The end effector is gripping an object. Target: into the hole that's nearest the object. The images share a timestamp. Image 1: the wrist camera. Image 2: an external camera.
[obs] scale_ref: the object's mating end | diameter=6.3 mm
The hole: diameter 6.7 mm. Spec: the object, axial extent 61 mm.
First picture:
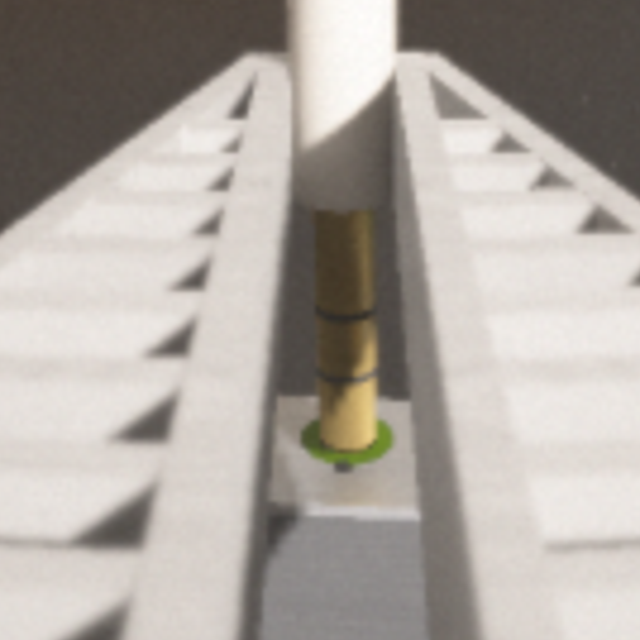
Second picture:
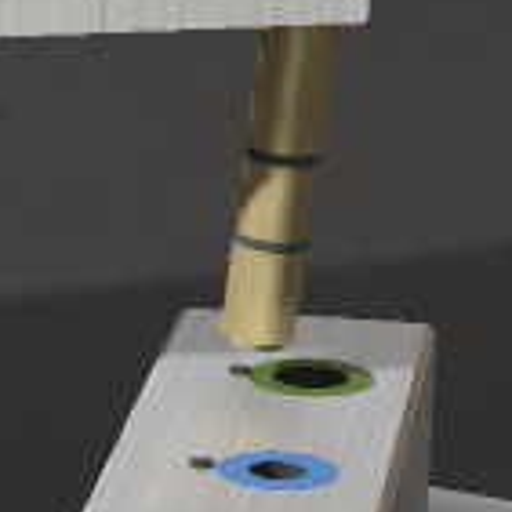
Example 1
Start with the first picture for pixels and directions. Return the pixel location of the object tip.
[347, 442]
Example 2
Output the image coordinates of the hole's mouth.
[347, 438]
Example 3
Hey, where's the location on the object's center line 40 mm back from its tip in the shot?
[342, 102]
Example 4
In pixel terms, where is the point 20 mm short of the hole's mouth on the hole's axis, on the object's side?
[347, 290]
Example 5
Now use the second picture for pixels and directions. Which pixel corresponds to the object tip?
[256, 344]
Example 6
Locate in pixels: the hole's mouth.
[310, 377]
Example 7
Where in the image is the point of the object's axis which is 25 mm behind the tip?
[295, 60]
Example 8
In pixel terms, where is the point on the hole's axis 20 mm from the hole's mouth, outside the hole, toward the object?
[319, 150]
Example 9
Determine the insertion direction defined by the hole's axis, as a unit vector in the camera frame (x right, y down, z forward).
[-0.03, 0.97, 0.25]
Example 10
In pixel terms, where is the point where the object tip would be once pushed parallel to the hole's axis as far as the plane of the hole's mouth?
[255, 375]
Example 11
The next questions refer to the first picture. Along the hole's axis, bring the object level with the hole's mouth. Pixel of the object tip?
[347, 461]
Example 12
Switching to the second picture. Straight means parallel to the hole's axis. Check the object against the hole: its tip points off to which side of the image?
Left
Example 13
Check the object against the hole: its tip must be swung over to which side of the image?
Right
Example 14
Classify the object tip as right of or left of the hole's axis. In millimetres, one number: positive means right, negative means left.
-5
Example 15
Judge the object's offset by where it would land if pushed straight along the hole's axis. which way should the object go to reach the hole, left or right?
right
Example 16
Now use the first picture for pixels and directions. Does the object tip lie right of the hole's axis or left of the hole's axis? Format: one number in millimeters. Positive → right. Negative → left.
0
